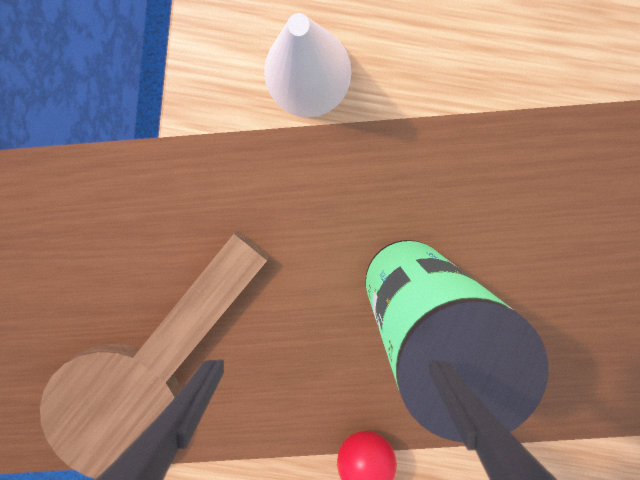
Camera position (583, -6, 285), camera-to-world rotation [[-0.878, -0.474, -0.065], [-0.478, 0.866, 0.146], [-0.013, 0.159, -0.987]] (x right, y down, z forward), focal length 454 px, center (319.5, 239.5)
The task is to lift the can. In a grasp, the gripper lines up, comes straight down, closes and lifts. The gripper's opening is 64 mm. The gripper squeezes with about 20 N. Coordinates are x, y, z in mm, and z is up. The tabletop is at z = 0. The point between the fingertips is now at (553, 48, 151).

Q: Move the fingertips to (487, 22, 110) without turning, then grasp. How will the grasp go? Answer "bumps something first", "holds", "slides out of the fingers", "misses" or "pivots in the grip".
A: bumps something first

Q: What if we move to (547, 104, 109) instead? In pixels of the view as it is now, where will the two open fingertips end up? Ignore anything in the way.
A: (200, 439) and (351, 440)

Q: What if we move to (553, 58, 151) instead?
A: (209, 392) and (412, 393)

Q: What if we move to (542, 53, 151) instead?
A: (247, 394) and (450, 394)

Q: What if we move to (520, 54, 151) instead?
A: (306, 427) and (507, 428)

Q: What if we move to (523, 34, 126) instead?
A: (330, 341) and (504, 341)

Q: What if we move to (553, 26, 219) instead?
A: (189, 439) and (593, 441)

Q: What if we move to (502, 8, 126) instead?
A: (414, 310) and (592, 310)

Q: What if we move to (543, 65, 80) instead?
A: (259, 339) and (394, 340)
